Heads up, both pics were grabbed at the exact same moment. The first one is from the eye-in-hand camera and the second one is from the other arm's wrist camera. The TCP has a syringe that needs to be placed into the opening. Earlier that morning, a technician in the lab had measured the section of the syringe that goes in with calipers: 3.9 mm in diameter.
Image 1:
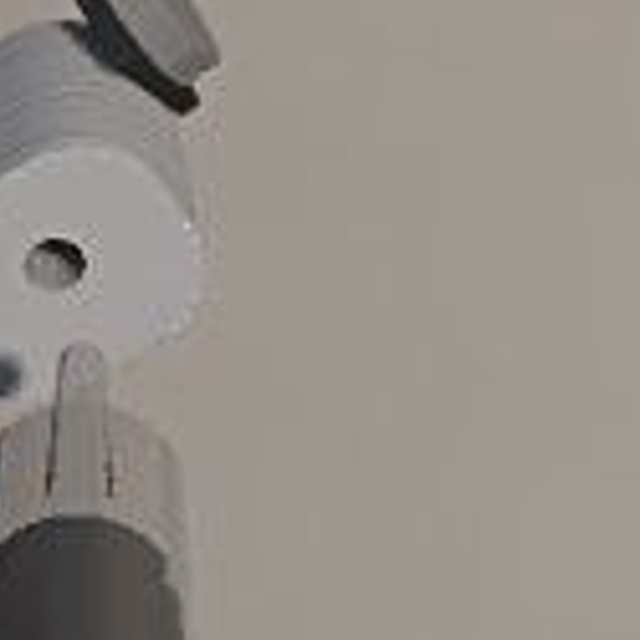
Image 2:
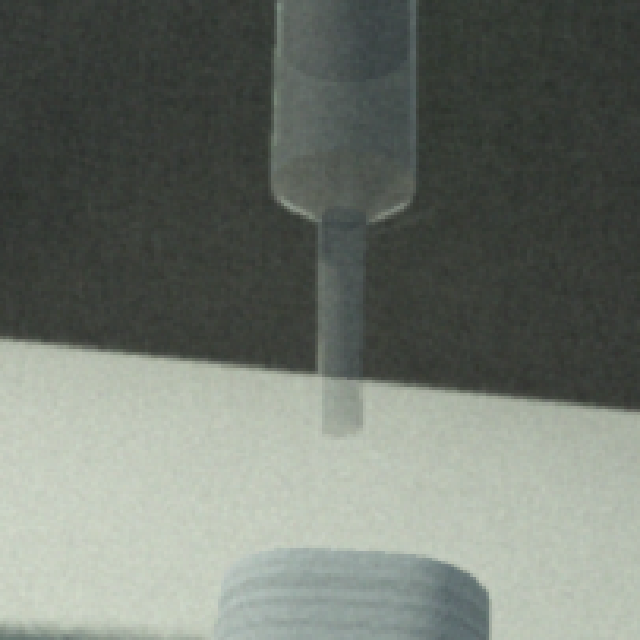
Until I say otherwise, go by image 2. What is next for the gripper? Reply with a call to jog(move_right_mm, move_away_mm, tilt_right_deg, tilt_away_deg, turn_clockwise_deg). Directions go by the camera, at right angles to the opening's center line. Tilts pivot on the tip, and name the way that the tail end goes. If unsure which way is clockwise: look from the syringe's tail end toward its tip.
jog(1.6, 0.6, 5, 13, 0)
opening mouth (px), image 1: (54, 265)
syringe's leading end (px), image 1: (82, 364)
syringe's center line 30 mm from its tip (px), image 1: (77, 567)
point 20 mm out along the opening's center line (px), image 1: (73, 434)
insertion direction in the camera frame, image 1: [-0.08, -0.48, 0.88]
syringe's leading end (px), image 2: (340, 429)
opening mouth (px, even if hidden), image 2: (345, 602)
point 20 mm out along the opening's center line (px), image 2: (366, 379)
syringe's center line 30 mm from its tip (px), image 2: (345, 102)
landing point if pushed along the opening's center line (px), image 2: (323, 595)
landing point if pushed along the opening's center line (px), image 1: (68, 246)
